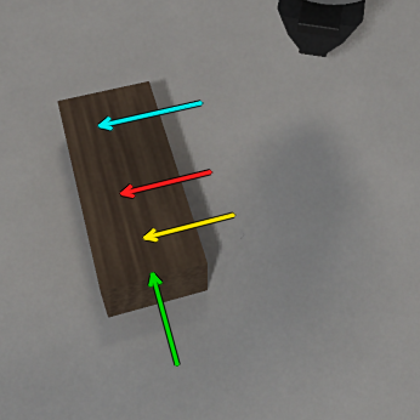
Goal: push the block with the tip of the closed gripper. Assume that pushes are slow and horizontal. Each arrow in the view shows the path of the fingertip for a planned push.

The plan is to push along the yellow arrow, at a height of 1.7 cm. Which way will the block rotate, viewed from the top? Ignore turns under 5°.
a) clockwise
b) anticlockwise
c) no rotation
a
